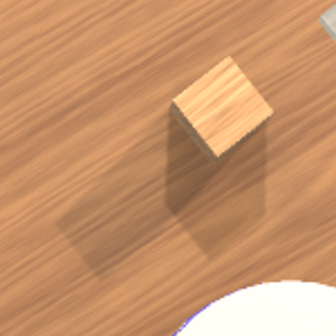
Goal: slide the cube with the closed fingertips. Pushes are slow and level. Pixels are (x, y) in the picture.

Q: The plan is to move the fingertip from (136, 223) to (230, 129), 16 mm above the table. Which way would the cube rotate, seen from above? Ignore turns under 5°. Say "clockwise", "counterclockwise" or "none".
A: counterclockwise
